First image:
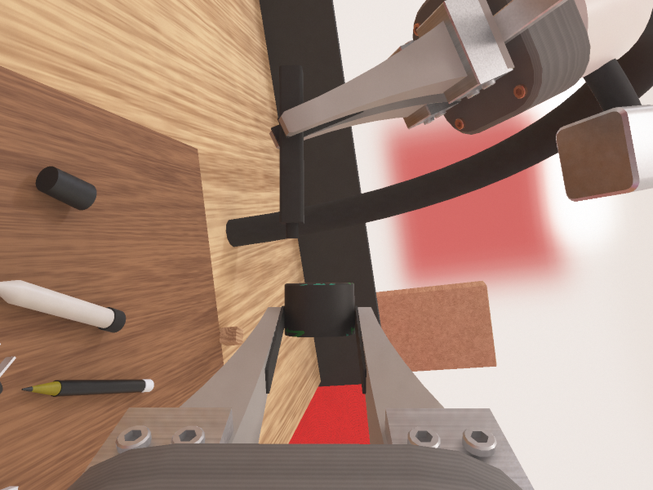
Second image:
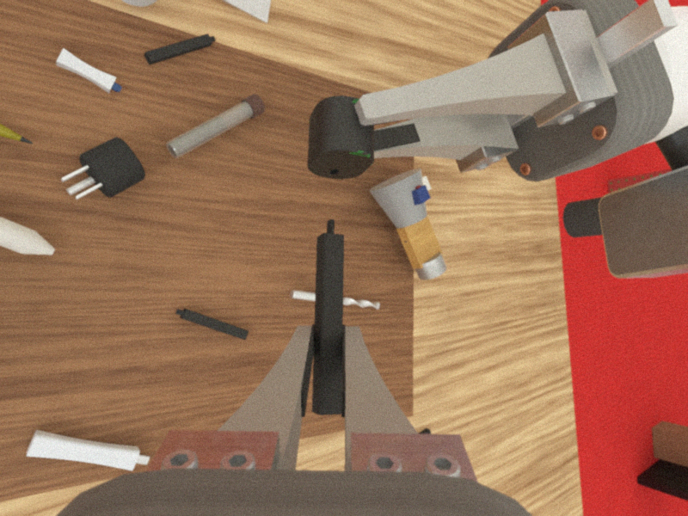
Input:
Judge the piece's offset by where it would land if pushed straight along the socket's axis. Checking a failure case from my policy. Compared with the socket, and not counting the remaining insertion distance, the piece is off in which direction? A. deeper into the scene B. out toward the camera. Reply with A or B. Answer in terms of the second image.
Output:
A
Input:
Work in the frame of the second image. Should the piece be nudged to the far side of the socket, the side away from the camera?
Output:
No
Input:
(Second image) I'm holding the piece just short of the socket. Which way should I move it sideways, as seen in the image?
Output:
Right.
